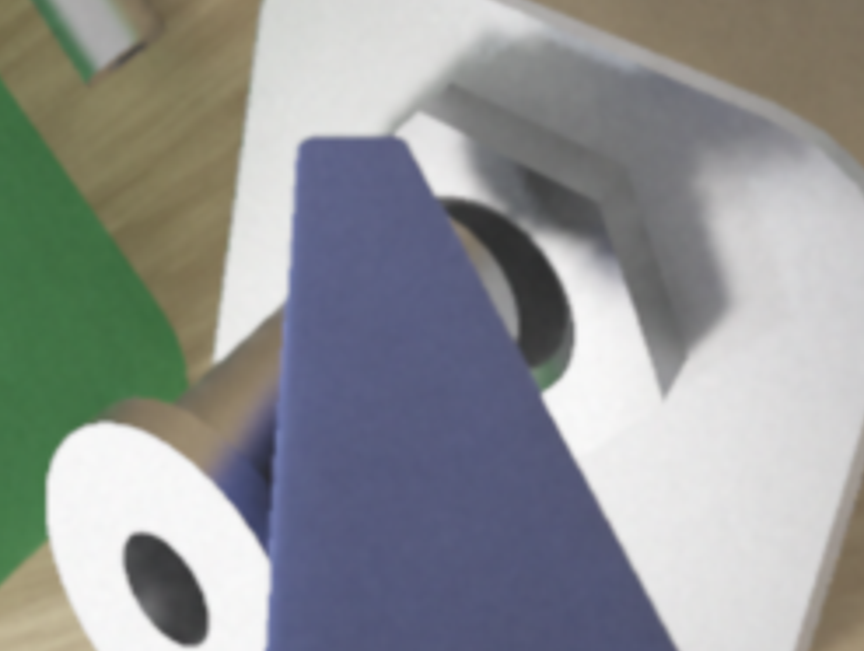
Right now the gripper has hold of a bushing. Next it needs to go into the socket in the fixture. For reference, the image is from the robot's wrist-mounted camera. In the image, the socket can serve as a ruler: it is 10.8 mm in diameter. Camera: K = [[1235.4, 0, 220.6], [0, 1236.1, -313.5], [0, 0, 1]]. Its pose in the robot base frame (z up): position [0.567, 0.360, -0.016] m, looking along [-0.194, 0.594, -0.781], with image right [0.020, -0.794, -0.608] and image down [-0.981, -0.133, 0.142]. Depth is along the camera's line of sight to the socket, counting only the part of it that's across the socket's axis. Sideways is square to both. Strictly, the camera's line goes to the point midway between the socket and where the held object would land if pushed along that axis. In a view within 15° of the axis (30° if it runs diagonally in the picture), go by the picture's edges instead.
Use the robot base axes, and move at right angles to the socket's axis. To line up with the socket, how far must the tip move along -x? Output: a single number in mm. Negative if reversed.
3.8

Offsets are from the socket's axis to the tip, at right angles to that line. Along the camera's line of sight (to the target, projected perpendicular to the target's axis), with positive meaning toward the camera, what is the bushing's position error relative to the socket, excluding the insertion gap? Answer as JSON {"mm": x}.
{"mm": 3.4}

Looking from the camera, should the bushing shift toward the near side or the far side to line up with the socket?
Far side

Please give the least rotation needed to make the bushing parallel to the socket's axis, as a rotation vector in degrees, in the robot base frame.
[0, 0, 0]

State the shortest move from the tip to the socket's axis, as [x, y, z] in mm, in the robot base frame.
[-3.8, 0.0, 0.0]

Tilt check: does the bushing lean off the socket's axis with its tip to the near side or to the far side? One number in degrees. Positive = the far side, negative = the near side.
0

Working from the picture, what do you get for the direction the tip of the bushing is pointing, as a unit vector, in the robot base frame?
[0.00, 0.00, -1.00]
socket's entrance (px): (476, 296)
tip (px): (433, 293)
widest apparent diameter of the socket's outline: 193 px
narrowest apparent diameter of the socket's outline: 129 px
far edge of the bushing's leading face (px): (391, 342)
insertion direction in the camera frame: [0.61, -0.14, 0.78]
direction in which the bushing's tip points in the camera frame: [0.61, -0.14, 0.78]
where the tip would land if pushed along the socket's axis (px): (480, 240)
